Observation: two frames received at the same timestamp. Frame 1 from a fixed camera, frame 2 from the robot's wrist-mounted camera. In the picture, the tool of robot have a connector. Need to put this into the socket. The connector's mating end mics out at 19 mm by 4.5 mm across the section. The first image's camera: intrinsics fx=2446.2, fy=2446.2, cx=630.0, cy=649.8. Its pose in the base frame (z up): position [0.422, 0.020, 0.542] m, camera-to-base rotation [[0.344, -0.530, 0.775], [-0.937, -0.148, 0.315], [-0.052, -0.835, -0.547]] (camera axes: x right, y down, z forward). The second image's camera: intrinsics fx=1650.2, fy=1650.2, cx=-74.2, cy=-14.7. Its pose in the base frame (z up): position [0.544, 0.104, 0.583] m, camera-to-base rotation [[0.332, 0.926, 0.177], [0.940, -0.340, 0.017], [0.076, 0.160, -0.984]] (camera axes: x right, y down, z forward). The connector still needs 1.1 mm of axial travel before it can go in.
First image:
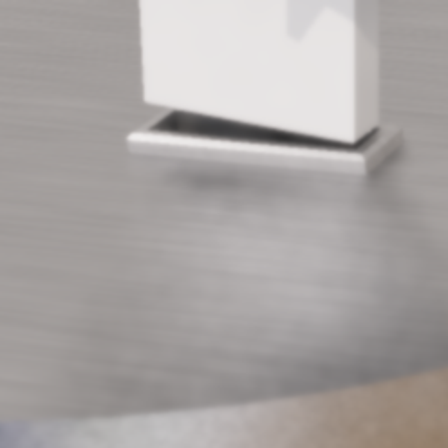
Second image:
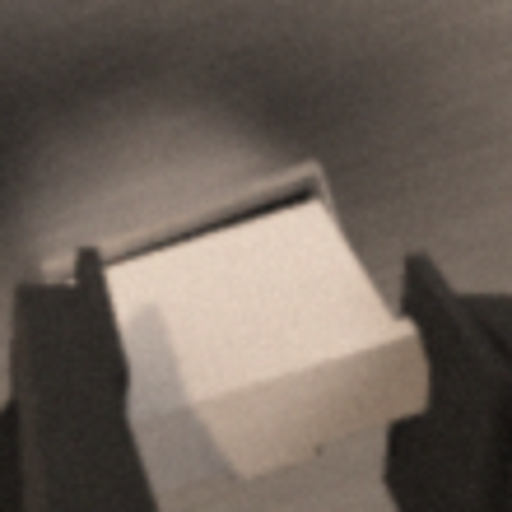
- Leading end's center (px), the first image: [261, 116]
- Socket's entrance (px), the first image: [263, 129]
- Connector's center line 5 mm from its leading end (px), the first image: [259, 56]
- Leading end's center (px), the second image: [200, 266]
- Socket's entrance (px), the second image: [196, 261]
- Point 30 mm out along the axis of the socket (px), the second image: [324, 437]
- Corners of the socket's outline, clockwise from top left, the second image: [62, 277], [309, 187], [328, 245], [82, 335]
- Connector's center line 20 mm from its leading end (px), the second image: [253, 401]
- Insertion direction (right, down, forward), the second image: [-0.08, -0.16, 0.98]
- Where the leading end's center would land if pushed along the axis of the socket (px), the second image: [196, 261]
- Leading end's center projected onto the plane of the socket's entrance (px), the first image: [263, 129]
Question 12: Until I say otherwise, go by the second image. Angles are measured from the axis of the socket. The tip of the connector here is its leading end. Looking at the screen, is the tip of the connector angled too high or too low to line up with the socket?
Too high
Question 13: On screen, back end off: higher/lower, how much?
Lower, 5°
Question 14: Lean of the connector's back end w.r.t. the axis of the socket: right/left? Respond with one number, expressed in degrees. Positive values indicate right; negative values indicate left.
-4
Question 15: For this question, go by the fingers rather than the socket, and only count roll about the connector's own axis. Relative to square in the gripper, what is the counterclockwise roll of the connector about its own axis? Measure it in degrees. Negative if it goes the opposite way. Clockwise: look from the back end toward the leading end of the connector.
21
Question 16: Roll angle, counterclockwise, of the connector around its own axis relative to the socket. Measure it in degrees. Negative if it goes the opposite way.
0
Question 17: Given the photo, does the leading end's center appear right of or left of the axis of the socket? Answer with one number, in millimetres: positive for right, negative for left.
0.0
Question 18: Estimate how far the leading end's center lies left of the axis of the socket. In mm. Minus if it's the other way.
0.0
